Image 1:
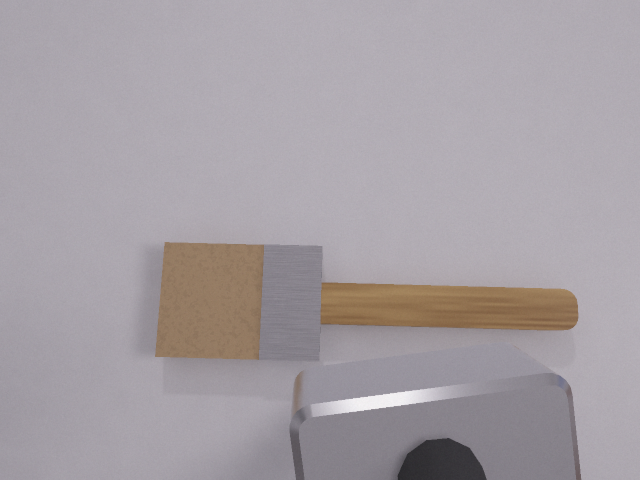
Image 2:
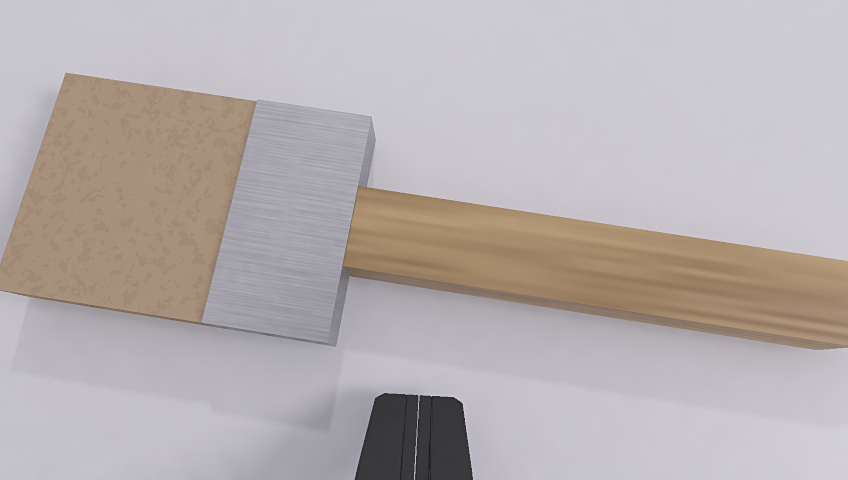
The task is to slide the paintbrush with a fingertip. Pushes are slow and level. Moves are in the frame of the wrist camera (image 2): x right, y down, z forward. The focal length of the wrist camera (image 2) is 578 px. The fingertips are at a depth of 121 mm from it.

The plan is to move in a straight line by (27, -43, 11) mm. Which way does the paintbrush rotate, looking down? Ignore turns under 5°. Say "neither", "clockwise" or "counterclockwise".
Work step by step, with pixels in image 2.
The push goes from (418, 401) to (538, 198).
In image 2, it goes mostly up.
The center of mass is at (354, 232).
The push's line passes right of the center of mass.
Pushing up, right of the center of mass, turns it counterclockwise.
Answer: counterclockwise

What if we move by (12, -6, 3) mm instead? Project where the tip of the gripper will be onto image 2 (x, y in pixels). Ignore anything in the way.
(473, 368)
